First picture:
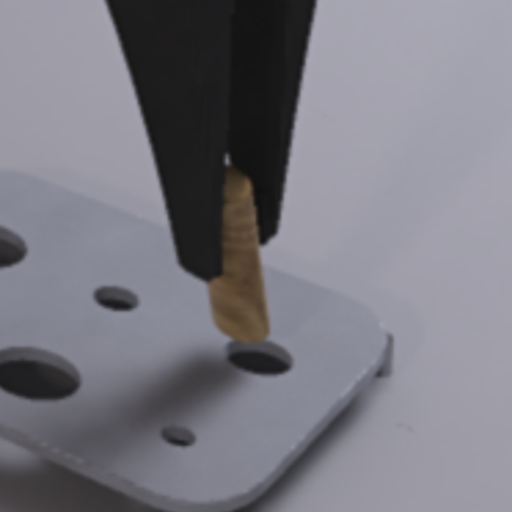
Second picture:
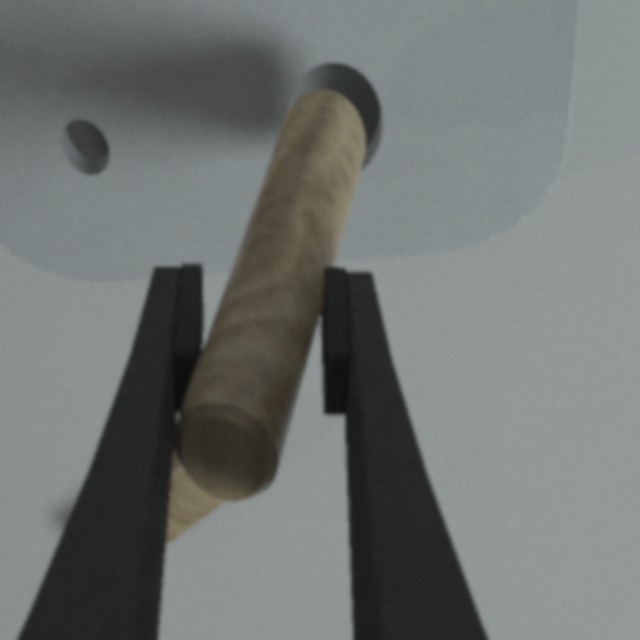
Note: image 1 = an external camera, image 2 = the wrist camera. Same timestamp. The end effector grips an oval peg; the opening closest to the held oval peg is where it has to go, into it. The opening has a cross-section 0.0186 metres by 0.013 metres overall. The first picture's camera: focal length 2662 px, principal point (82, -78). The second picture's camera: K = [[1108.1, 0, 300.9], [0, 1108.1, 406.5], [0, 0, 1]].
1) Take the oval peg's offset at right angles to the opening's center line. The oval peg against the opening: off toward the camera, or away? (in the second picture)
toward the camera
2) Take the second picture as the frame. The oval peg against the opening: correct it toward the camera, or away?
away
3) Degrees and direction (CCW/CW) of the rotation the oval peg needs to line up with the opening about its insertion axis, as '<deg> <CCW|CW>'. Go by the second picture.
8.4 CCW
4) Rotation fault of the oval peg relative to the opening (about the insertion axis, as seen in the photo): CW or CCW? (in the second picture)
CW
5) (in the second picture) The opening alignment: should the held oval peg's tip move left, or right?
right
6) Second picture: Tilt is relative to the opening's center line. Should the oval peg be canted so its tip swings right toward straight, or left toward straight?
Left
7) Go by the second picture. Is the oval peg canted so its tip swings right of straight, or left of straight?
Right
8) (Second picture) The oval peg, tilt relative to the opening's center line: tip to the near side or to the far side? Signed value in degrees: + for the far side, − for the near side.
-3.7
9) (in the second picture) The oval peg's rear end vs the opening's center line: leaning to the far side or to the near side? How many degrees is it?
far side, 3.7 degrees
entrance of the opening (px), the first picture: (258, 356)
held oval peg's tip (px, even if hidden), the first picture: (241, 324)
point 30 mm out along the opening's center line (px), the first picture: (256, 257)
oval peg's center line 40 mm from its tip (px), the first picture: (225, 215)
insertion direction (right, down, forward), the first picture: [0.05, 0.87, 0.49]
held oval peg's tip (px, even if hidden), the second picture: (324, 137)
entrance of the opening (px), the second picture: (335, 123)
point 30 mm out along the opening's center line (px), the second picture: (344, 263)
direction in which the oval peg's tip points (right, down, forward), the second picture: [0.21, -0.77, 0.61]
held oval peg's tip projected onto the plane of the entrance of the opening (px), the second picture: (322, 99)
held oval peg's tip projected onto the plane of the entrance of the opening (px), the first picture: (242, 353)
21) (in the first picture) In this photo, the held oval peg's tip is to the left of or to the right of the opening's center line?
left
